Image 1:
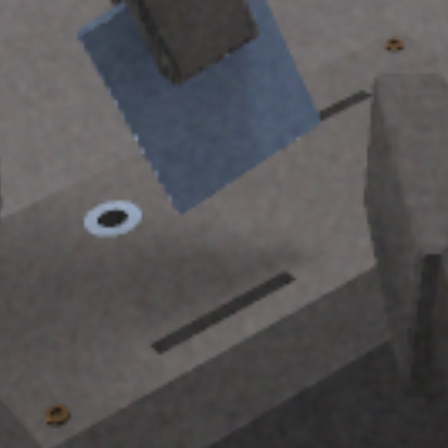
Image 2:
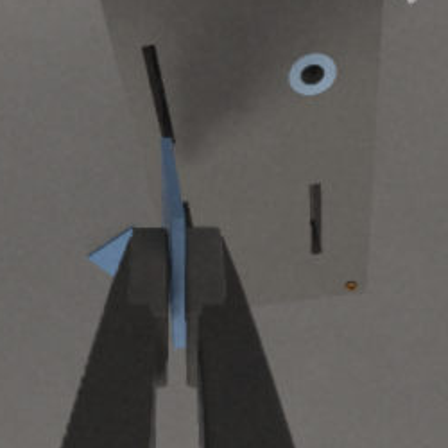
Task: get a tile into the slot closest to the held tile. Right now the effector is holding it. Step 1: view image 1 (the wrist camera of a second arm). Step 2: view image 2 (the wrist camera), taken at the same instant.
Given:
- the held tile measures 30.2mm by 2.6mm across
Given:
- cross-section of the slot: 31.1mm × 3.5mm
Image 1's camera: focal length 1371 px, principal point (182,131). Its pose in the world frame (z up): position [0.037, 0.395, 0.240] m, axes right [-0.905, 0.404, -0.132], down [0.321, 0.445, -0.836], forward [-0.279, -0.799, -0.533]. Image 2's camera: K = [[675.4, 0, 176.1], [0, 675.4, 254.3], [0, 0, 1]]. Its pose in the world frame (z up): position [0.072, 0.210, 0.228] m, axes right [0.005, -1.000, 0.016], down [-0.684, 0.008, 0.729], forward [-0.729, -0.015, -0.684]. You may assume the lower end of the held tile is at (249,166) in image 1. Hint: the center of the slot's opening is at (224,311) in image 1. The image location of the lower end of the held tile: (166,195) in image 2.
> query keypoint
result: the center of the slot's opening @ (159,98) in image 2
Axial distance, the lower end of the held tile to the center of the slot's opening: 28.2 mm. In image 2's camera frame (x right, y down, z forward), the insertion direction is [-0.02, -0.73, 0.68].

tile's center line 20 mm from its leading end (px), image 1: (205,80)
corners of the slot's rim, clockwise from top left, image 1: (149,345), (285,270), (296,279), (159,354)
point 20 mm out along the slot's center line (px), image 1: (211,225)
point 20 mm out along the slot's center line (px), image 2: (159,145)
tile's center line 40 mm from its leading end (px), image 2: (178,286)
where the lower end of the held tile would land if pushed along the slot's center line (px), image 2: (166,127)
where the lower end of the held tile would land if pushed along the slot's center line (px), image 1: (264,289)
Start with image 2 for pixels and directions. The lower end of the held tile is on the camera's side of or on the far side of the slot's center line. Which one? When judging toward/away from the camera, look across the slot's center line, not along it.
far side
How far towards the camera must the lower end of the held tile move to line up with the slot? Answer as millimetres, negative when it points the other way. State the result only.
9.2
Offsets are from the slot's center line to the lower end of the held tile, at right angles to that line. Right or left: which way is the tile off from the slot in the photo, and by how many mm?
Right, 1.8 mm
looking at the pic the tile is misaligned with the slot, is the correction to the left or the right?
to the left
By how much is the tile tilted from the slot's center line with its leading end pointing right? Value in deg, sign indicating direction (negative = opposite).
-3.0
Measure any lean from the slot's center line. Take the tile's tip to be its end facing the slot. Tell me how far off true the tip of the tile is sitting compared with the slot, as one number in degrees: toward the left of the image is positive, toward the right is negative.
3.0°
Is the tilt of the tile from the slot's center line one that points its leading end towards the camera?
no
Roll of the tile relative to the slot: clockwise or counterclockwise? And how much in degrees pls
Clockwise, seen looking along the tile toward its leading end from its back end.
clockwise, 9.4 degrees
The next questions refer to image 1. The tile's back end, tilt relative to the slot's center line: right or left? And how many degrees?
left, 15.7 degrees
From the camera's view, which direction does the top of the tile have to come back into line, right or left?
Right
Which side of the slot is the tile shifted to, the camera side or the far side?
The far side, 4.9 mm.
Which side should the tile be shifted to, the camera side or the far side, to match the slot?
The camera side, 4.9 mm.
